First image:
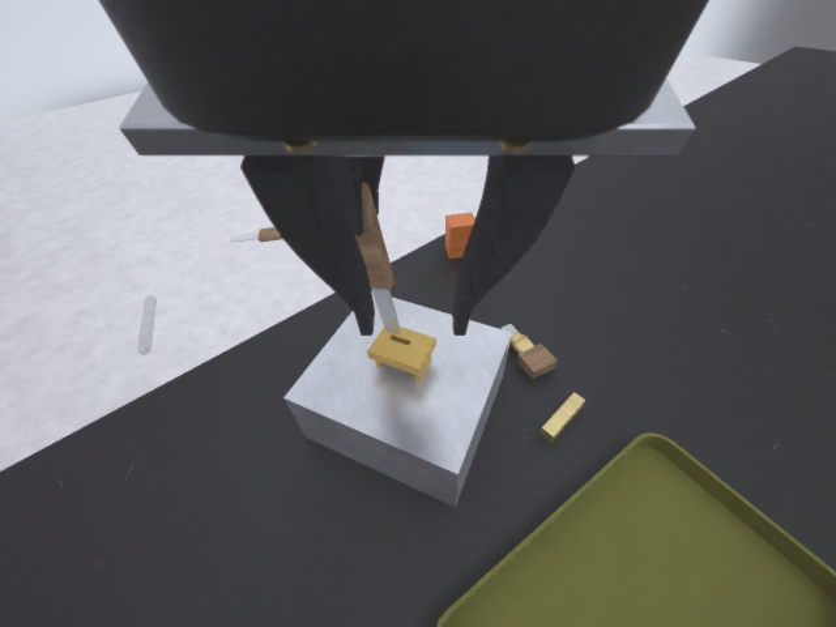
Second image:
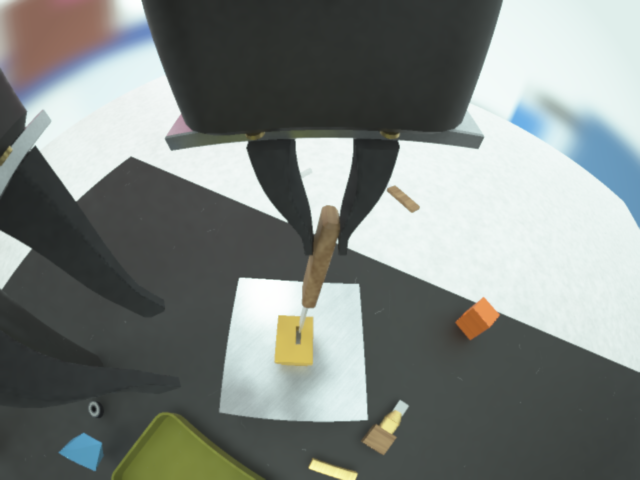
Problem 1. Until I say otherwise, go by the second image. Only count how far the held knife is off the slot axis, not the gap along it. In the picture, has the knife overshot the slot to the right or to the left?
It has overshot to the right.
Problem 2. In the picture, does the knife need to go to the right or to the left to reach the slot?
It needs to go to the left.
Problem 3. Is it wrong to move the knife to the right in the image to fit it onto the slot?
Yes
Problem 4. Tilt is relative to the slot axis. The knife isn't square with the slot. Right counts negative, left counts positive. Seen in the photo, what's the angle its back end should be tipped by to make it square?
9°
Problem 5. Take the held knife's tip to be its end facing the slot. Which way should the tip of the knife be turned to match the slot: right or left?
Right
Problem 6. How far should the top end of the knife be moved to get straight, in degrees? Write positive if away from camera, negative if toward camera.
-14°
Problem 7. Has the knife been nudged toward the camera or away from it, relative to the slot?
Away from it
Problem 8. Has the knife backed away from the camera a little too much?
Yes
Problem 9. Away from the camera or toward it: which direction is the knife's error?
Away from the camera.
